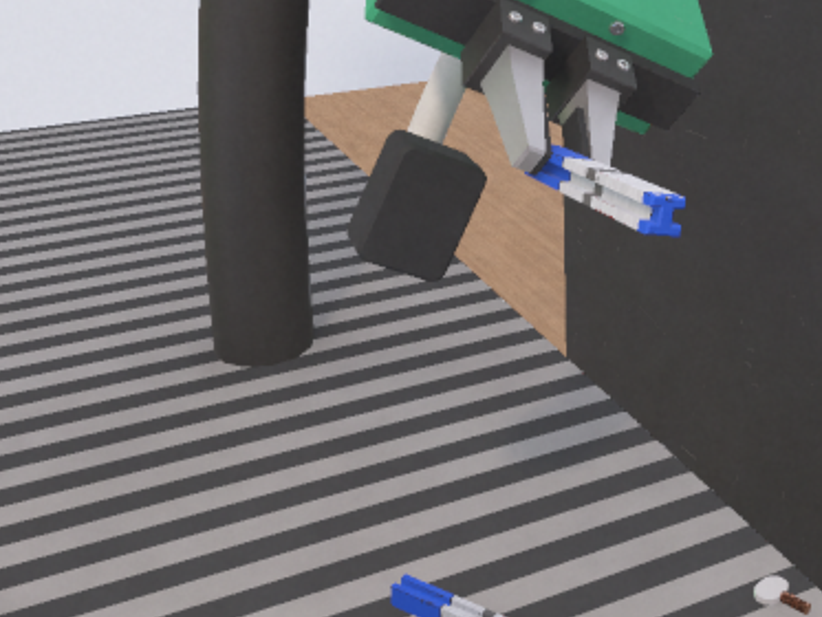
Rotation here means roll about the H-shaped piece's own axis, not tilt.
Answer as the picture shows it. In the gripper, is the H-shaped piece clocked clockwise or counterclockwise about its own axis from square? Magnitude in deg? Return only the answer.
Counterclockwise, 14°
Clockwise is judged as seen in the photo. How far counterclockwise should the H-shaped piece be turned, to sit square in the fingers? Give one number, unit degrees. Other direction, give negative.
-14
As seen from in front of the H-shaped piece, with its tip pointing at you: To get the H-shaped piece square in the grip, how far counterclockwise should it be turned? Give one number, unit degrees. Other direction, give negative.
-14
